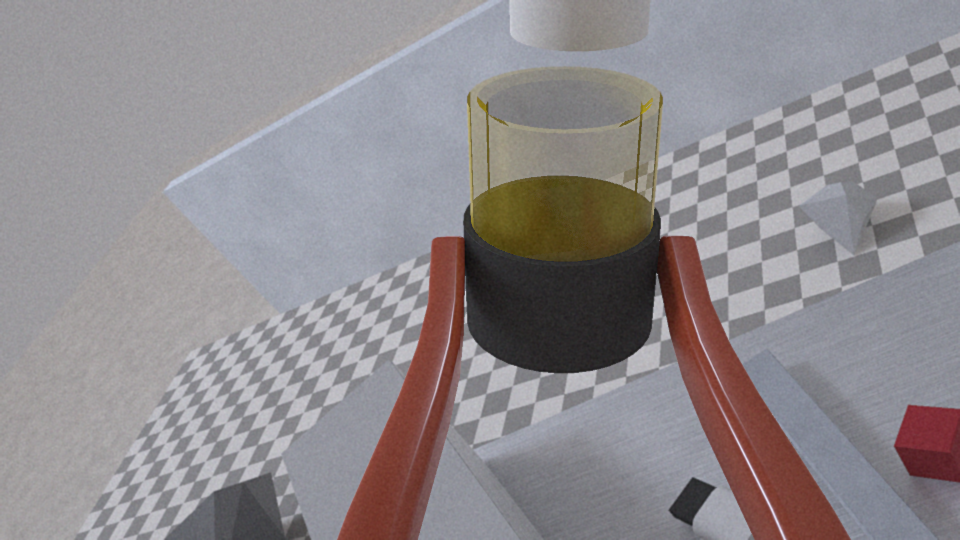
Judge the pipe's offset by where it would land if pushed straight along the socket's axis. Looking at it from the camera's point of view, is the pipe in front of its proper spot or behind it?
behind
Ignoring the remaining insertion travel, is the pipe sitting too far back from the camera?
Yes.
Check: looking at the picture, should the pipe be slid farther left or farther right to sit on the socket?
Farther left
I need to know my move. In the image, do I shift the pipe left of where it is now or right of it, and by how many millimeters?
Left of it, 2 mm
